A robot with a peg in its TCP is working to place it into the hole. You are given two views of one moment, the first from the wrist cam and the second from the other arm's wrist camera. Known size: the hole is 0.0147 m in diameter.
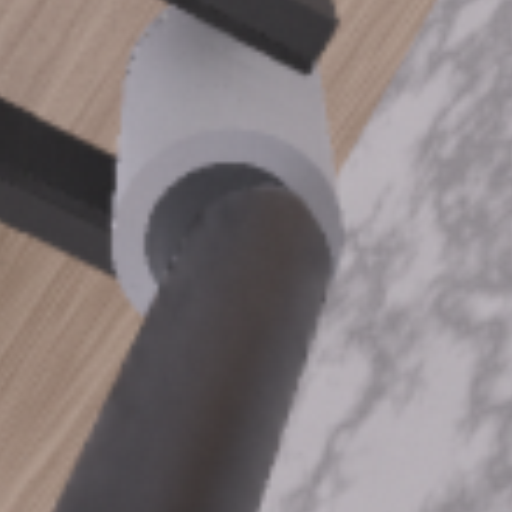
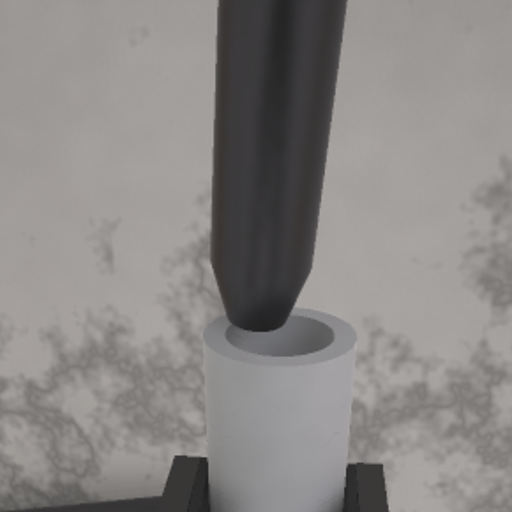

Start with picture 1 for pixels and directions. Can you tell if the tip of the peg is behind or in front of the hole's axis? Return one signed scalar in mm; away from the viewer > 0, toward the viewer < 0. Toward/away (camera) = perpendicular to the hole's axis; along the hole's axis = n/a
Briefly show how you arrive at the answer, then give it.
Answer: Picture 1: tip at (268, 230), hole at (227, 243)
Picture 2: tip at (256, 315), hole at (279, 334)
Let g be the gap along the axis, d the offset away from picture 1's camera, and s the offset to the right in picture 1
s ≈ 3.7 mm
In picture 1 it looks -0.9 mm out along the axis: 0.38 g + 0.92 d - 0.02 s = -0.9
In picture 2 it looks 2.3 mm out along the axis: 0.93 g + 0.19 d + 0.32 s = 2.3
Solving: g = 1.5 mm, d = -1.5 mm
So: -1.5
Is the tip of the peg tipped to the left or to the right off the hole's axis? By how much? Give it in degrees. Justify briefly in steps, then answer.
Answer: Tip at (268, 230)
30 mm back along its center line: (210, 379)
If it were straight, that would be at (280, 383)
The difference has a component of 70.1 px to the left
At about 13.22 px/mm, that's 70.1 / 13.22 = 5.3 mm
Its rear end leans asin(5.3 / 30) = 10° that way, so its tip points to the right
So: 10 deg right
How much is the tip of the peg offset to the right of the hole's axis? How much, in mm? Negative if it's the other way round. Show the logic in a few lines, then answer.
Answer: Tip at (268, 230), hole at (227, 243)
Gap along the axis ≈ 1.6 mm
Pushed straight in, it lands at (268, 223)
Its miss has a component of 42.1 px to the right
Scale that way ≈ 11.38 px/mm
Offset = 42.1 / 11.38 = 3.7 mm
So: 3.7
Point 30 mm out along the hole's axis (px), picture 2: (285, 74)
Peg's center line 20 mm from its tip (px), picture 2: (269, 162)
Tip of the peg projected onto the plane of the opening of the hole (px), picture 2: (256, 326)
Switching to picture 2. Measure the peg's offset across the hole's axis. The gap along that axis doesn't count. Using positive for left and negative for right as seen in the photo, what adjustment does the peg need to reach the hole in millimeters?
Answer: -3.1 mm
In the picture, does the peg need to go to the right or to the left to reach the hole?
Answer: It needs to go to the right.
